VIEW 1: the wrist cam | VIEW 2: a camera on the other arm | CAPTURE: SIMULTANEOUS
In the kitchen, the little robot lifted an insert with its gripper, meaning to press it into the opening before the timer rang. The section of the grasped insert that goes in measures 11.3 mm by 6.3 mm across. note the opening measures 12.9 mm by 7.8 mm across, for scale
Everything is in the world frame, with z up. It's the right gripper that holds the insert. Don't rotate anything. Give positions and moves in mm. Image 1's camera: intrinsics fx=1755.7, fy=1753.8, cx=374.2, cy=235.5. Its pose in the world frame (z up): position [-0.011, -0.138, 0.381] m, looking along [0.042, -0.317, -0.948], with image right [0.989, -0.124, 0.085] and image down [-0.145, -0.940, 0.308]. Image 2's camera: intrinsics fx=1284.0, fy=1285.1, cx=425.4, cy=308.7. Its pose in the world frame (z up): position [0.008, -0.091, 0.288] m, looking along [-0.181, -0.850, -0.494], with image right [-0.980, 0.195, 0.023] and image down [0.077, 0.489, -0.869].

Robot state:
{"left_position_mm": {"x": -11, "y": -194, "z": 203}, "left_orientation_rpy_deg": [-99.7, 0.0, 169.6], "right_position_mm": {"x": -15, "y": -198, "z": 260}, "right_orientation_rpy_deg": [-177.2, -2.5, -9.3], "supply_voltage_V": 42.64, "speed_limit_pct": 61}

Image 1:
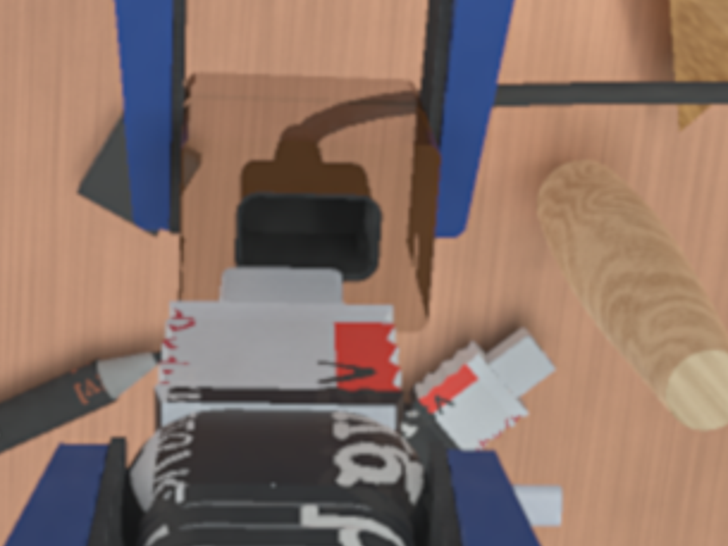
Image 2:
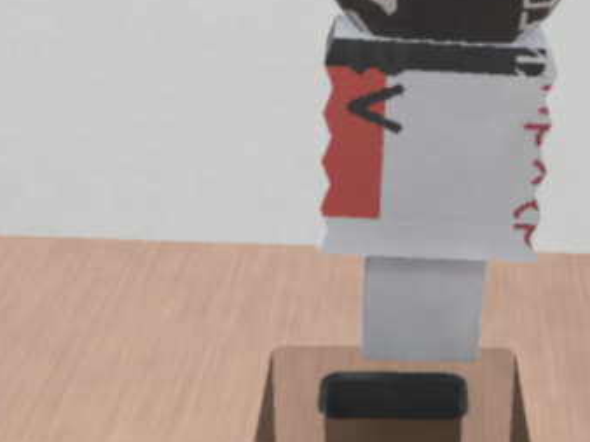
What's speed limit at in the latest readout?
61%
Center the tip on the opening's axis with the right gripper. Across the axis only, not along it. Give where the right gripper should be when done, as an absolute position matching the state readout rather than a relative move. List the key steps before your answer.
Now at {"x": -15, "y": -198, "z": 260}
Move by {"x": 3, "y": 5, "z": 0}
x: -15 + 3 = -12
y: -198 + 5 = -193
z: 260 + 0 = 260
Answer: {"x": -12, "y": -193, "z": 260}
